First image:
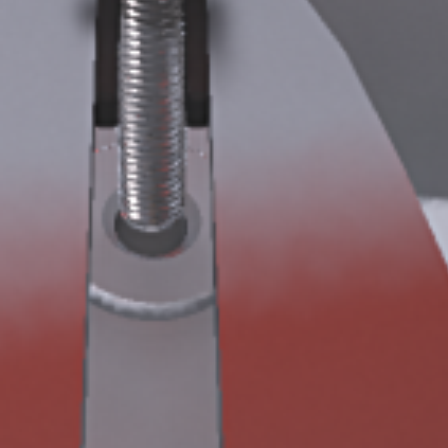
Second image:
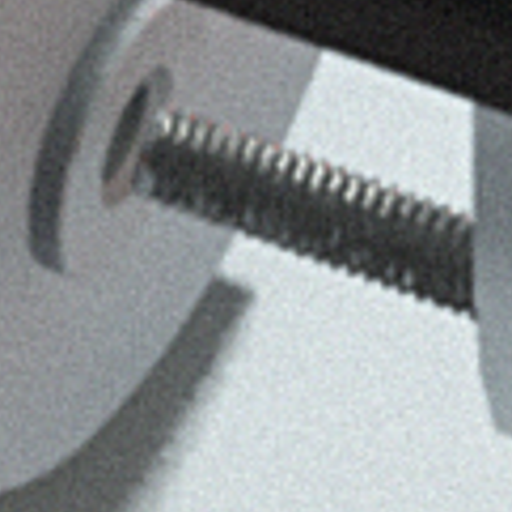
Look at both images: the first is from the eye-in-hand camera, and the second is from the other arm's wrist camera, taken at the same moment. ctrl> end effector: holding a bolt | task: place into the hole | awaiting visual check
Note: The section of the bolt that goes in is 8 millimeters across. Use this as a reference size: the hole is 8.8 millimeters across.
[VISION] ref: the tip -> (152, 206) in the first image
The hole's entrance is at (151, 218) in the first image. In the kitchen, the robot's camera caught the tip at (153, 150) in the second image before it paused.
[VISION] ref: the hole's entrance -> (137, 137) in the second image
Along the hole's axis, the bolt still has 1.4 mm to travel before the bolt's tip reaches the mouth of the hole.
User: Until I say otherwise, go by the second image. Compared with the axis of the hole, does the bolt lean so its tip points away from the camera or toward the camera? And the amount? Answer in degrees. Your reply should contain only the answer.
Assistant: Toward, 3°

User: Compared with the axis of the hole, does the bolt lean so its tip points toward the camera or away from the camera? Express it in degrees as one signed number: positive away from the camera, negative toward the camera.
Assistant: -3

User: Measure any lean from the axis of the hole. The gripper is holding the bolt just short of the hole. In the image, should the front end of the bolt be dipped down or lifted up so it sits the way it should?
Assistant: up

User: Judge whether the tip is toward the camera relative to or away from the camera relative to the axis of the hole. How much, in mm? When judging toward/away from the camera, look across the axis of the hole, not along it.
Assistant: Away, 0.6 mm
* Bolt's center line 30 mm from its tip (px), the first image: (152, 30)
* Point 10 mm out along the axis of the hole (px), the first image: (157, 166)
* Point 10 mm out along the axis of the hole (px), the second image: (250, 185)
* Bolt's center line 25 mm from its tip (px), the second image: (450, 259)
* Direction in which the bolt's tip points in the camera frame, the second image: [-0.89, -0.36, 0.26]
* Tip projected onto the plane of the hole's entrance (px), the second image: (137, 143)
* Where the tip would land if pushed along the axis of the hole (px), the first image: (151, 213)
